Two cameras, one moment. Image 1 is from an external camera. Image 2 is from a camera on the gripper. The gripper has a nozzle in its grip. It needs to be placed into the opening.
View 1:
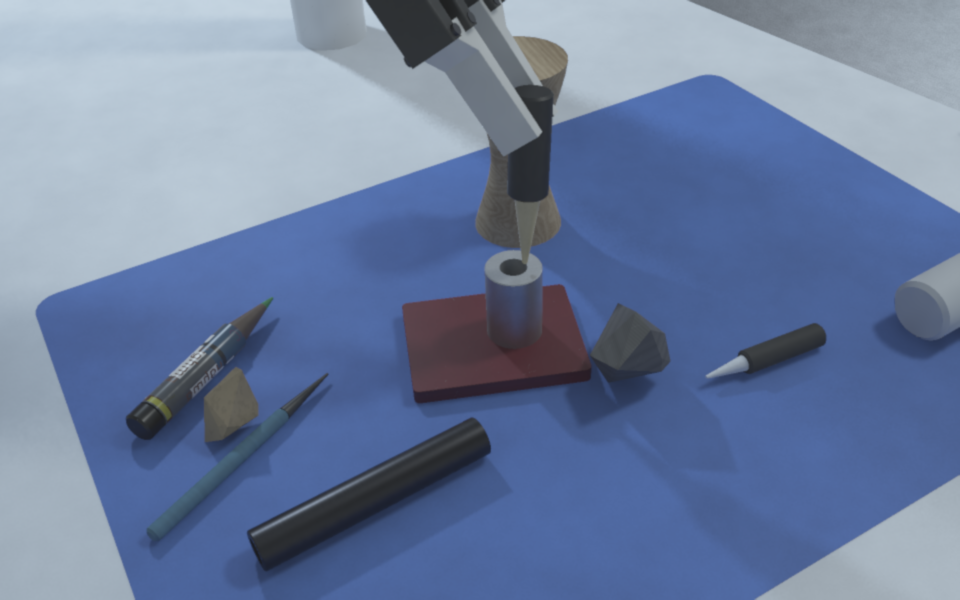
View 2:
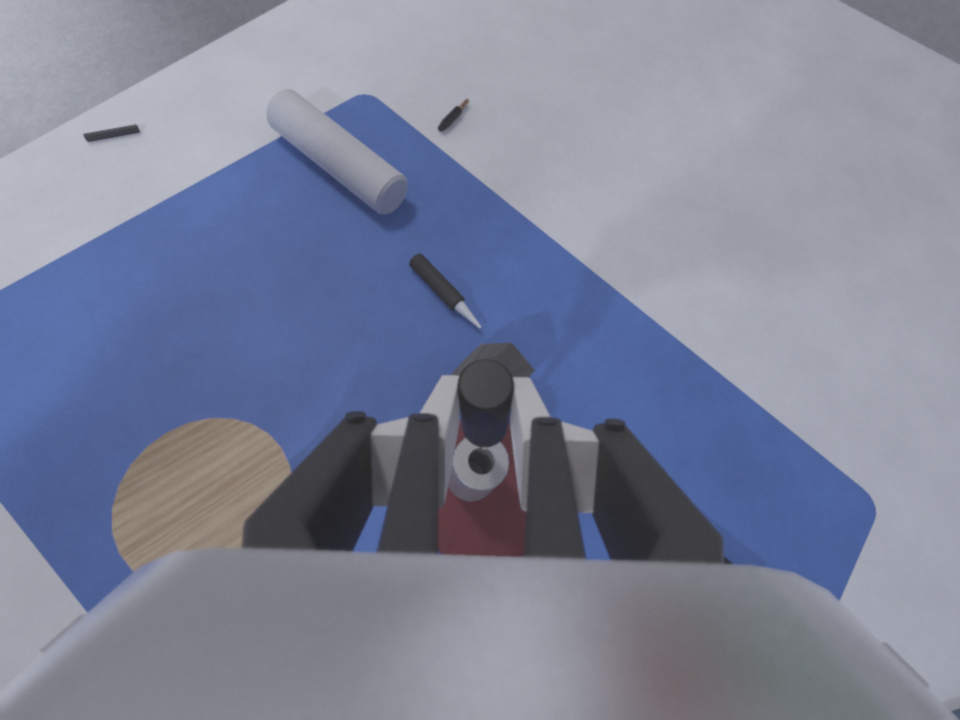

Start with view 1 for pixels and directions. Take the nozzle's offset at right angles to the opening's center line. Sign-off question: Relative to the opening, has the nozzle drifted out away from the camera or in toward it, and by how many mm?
In toward the camera, 2 mm
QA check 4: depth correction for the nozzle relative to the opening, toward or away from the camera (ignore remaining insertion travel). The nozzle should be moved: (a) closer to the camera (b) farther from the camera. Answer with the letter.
b
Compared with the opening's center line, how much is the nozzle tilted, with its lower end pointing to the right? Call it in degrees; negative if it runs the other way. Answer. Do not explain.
-3
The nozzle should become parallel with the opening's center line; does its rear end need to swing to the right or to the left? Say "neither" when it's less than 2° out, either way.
left
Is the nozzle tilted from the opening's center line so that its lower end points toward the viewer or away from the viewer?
toward
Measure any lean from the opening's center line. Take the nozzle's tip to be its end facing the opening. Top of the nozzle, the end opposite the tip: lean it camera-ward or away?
Camera-ward
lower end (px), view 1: [524, 262]
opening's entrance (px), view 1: [513, 267]
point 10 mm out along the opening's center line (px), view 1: [513, 248]
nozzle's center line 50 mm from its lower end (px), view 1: [529, 153]
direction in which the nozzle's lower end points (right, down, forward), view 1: [-0.01, 0.85, 0.53]
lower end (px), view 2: [484, 446]
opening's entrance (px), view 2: [481, 461]
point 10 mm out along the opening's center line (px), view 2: [485, 455]
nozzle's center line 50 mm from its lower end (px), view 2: [485, 411]
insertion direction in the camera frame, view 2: [-0.15, 0.40, 0.90]
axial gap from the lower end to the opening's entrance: 4 mm
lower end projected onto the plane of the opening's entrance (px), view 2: [482, 449]
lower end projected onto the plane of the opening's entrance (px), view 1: [525, 270]
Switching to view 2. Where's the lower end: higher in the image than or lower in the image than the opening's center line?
higher
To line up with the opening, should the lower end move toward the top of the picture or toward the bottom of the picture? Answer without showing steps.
down
